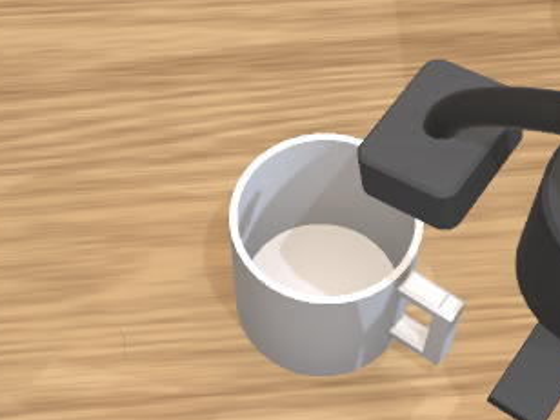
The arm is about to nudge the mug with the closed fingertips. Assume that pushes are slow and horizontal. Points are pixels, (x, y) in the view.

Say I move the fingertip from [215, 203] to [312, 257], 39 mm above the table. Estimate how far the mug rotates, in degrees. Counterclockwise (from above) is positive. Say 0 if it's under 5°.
0
